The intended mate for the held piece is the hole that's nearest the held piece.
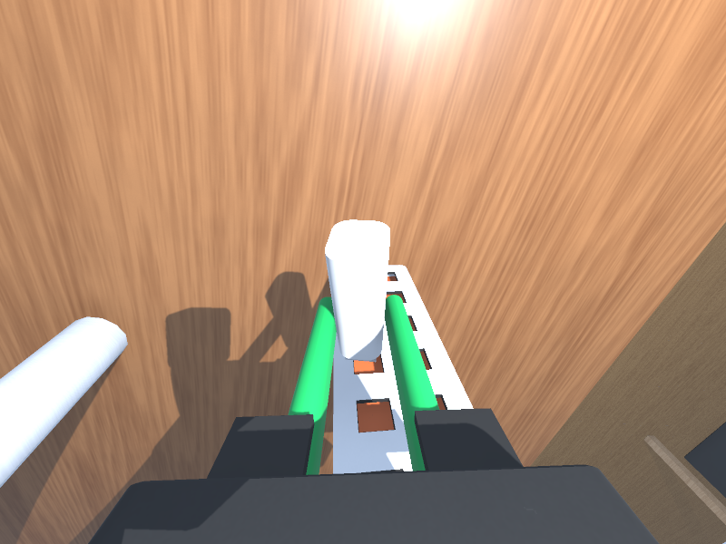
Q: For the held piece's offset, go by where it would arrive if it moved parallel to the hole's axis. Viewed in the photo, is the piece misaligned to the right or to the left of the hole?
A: Left
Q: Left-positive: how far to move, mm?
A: -3 mm
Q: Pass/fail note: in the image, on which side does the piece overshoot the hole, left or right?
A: Left
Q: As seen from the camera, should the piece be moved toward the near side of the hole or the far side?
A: far
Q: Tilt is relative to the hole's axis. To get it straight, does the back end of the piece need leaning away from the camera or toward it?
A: Away from the camera
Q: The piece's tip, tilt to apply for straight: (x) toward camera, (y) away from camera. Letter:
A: x
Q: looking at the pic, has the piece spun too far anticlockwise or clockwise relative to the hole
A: clockwise
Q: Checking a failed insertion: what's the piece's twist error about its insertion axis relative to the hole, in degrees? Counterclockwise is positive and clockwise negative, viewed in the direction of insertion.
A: -10.8°
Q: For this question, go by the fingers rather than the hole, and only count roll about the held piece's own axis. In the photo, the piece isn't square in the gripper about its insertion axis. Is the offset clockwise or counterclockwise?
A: Clockwise
